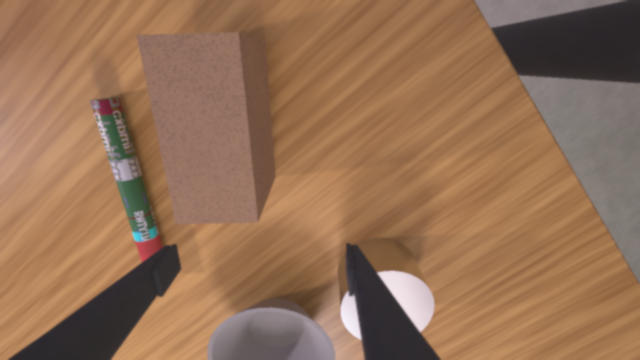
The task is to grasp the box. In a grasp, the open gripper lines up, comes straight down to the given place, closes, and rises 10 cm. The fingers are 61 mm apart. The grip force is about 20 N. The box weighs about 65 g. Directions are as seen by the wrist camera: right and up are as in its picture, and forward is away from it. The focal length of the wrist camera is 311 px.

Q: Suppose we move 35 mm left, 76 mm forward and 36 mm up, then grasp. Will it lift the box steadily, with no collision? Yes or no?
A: Yes
